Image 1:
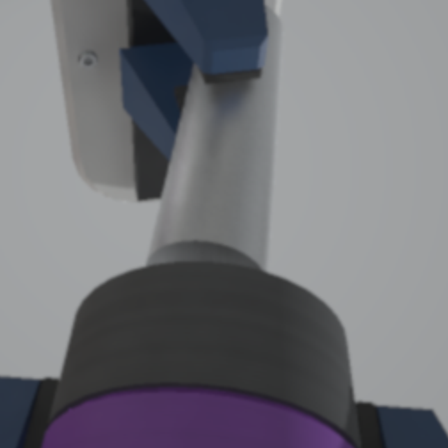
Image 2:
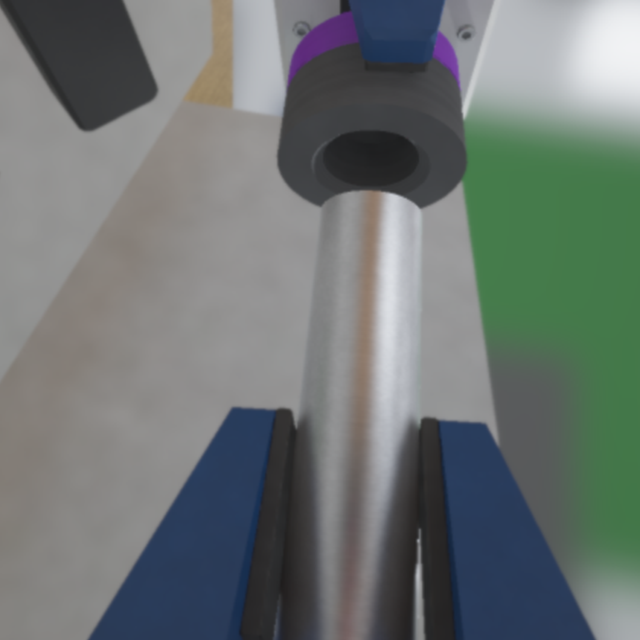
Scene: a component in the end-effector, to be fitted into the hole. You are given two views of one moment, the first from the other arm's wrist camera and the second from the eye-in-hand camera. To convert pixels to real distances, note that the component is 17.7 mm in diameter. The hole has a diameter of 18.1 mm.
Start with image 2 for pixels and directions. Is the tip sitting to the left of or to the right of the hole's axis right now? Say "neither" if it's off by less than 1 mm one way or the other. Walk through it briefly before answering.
Tip at (370, 215), hole at (370, 168)
Gap along the axis ≈ 10.8 mm
Pushed straight in, it lands at (371, 166)
Its miss has a component of 1.6 px right
Scale that way ≈ 5.38 px/mm
Offset = 1.6 / 5.38 = 0.3 mm
Answer: neither

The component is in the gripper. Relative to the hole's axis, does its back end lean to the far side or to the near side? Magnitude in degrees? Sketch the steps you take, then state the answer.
If it were straight, the component would be seen about 59° from end-on
It's seen about 63° from end-on
Its back end leans 63 - 59 = 4° to the far side, so its tip points to the near side
Answer: 4° to the far side

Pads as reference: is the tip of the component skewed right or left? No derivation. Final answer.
right

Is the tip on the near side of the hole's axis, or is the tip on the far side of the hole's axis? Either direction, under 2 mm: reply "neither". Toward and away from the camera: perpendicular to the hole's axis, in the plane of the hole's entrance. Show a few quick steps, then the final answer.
Image 2: tip at (370, 215), hole at (370, 168)
Image 1: tip at (205, 279), hole at (207, 346)
Let g be the gap along the axis, d the offset away from image 2's camera, and s the offset to the right in image 2
s ≈ 0.3 mm
In image 2 it looks 8.2 mm out along the axis: 0.81 g + 0.59 d = 8.2
In image 1 it looks -0.8 mm across the axis (right is positive): 1.0 d - 0.01 s = -0.8
Solving: g = 10.7 mm, d = -0.8 mm
Answer: neither

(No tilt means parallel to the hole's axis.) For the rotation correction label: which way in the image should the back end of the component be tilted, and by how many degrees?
Right, 2°

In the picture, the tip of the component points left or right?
right
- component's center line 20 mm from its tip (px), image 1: (220, 180)
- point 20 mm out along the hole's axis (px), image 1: (214, 230)
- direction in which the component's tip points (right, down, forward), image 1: [-0.17, 0.69, -0.70]
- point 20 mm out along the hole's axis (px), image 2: (367, 265)
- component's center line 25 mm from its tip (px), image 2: (361, 360)
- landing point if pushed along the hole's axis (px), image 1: (200, 346)

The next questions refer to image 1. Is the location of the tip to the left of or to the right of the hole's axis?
left

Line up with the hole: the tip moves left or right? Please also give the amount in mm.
0.8 mm right
